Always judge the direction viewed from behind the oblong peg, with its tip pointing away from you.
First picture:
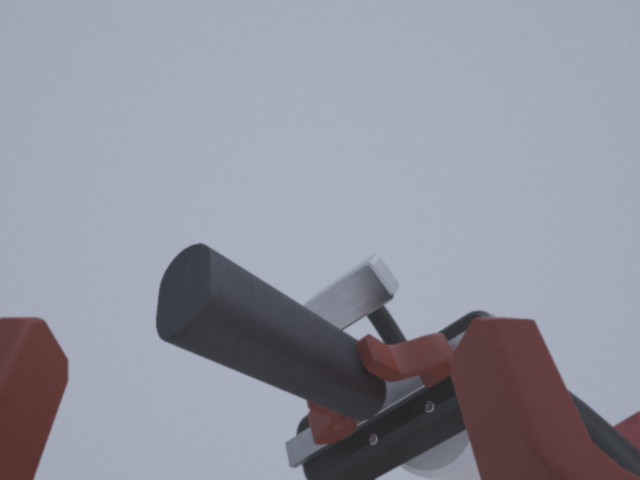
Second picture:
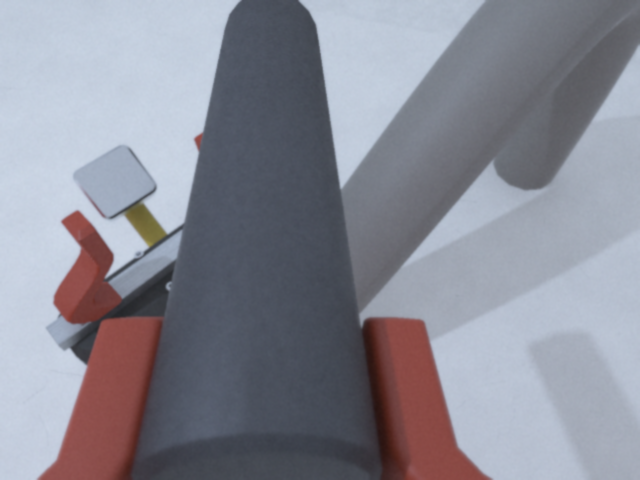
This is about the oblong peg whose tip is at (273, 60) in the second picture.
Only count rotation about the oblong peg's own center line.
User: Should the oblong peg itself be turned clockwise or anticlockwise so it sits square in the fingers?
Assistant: Clockwise

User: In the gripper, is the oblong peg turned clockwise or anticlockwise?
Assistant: Anticlockwise
